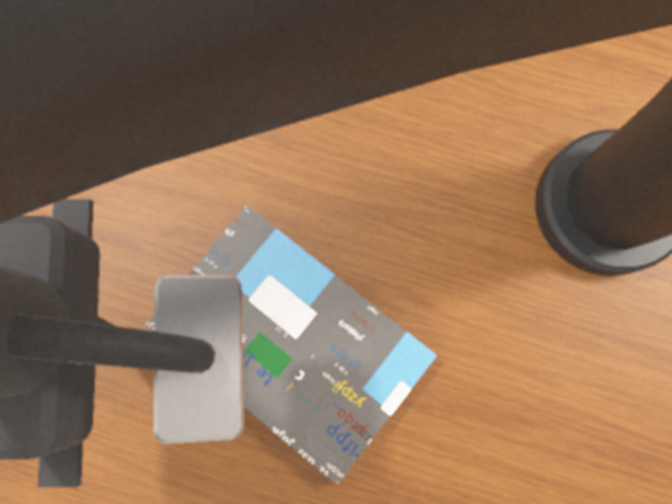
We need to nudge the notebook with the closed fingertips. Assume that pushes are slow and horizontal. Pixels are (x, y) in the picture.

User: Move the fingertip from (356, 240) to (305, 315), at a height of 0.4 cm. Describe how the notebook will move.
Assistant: It slides along with almost no turn.
